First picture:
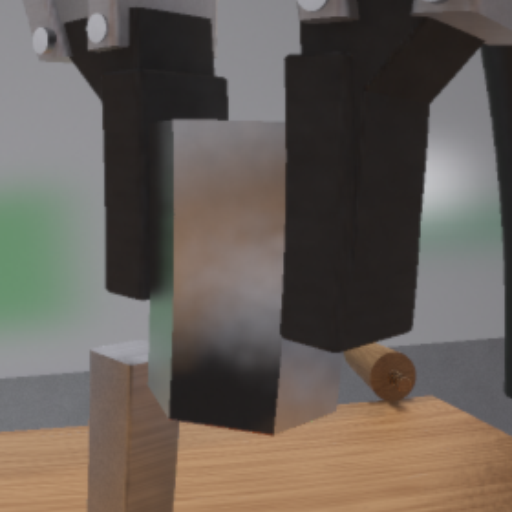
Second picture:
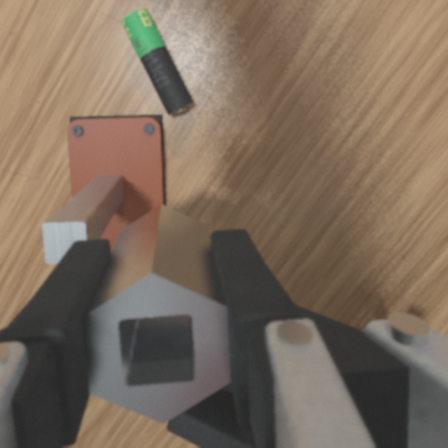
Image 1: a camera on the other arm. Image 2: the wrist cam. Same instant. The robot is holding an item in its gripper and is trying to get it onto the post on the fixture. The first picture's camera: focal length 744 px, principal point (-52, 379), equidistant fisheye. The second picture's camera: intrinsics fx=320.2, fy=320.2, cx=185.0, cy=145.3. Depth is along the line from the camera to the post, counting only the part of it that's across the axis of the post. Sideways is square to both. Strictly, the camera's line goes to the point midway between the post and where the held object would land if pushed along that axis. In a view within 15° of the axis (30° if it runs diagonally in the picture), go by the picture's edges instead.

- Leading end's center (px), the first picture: (239, 399)
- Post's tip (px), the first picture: (136, 351)
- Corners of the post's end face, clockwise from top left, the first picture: (87, 348), (141, 339), (185, 354), (130, 365)
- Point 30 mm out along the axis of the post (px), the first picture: (137, 184)
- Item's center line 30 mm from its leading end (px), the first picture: (248, 194)
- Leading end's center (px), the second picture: (165, 250)
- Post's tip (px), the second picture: (65, 243)
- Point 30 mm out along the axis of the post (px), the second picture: (15, 304)
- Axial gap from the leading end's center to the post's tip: 0.1 mm
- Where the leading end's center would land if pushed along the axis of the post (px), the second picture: (165, 250)
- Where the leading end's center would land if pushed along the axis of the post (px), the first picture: (239, 400)
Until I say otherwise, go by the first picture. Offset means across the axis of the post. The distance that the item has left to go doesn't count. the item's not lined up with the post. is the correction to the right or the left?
to the left
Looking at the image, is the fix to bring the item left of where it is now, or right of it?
The fix is to bring it left.
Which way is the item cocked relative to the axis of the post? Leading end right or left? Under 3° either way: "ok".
ok
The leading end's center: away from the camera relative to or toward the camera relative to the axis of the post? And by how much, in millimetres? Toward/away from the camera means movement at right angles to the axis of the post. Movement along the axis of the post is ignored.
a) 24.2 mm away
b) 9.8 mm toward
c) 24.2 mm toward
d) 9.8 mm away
c
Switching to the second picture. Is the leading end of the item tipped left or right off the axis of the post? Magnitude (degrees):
0°
